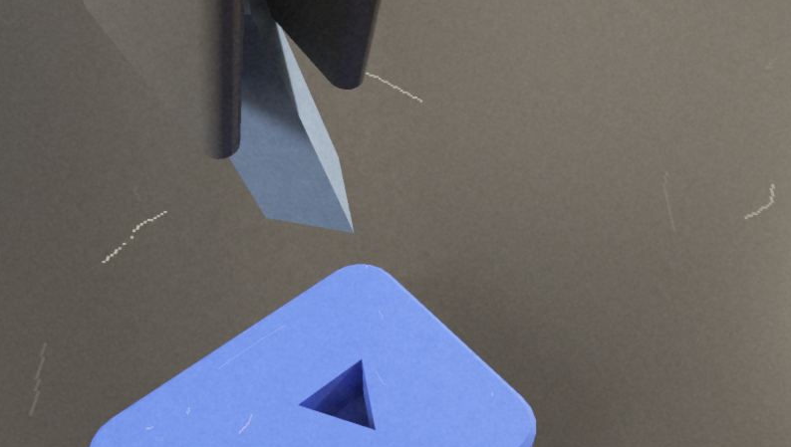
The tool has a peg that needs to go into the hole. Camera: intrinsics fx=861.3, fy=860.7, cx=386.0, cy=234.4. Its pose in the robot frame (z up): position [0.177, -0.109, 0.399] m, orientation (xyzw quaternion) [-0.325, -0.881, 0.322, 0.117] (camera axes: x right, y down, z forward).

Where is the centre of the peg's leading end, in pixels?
(319, 202)

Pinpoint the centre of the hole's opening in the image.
(345, 397)

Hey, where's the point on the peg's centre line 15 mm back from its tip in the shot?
(277, 119)

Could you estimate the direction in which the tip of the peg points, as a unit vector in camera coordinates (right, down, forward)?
[0.22, 0.53, 0.82]

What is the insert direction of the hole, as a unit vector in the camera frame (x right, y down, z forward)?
[0.00, 0.64, 0.77]

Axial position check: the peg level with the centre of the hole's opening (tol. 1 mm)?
no

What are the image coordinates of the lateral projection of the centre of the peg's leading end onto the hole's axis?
(329, 211)

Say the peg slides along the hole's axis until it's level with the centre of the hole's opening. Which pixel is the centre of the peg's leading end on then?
(336, 388)

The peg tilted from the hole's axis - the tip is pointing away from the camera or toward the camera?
away

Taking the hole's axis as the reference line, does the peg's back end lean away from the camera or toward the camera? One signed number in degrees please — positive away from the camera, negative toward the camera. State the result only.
-6

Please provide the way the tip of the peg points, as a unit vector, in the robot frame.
[-0.24, 0.05, -0.97]

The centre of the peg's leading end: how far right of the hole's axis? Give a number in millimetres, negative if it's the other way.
-1.1

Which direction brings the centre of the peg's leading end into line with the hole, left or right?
right

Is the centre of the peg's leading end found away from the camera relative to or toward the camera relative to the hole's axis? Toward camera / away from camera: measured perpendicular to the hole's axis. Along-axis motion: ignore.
away

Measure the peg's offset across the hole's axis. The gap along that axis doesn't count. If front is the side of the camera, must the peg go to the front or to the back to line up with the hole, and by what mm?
To the front, 1.7 mm.

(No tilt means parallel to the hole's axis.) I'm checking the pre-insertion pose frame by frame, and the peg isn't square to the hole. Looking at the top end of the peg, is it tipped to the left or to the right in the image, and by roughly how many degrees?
To the left, about 13°

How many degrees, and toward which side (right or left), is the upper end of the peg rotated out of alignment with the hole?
13° to the left

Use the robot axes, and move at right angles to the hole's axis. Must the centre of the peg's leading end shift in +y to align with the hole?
yes

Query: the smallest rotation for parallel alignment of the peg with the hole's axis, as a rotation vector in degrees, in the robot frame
[-3, -14, 0]
